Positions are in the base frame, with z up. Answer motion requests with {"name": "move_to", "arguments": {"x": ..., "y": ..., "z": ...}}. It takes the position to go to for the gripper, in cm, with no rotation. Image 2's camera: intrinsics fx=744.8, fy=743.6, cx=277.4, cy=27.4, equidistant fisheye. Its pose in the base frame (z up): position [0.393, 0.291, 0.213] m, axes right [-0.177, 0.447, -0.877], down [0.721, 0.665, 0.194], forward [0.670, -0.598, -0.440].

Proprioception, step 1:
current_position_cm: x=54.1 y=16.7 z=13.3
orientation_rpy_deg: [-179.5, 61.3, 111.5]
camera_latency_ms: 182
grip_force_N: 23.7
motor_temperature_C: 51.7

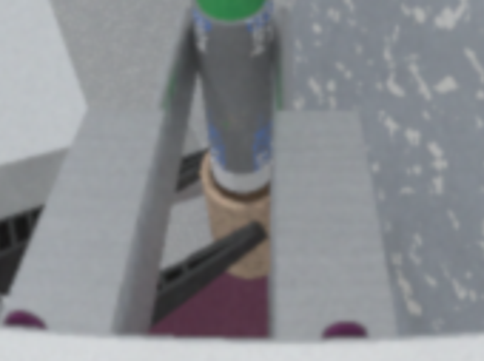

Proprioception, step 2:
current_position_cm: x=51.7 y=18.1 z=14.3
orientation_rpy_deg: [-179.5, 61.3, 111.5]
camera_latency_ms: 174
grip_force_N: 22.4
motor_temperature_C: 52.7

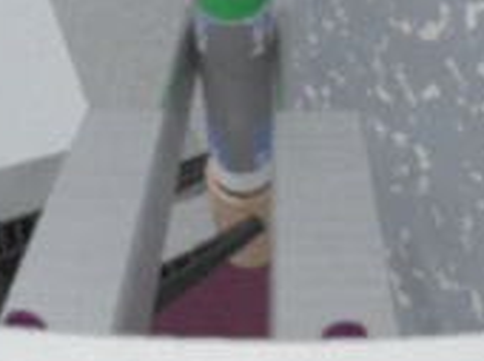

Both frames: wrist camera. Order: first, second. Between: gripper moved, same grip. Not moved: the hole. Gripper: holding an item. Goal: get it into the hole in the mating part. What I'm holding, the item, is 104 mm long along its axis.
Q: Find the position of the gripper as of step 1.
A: x=54.1 y=16.7 z=13.3
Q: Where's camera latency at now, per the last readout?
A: 174 ms
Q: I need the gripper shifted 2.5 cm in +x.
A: {"name": "move_to", "arguments": {"x": 54.2, "y": 18.1, "z": 14.3}}
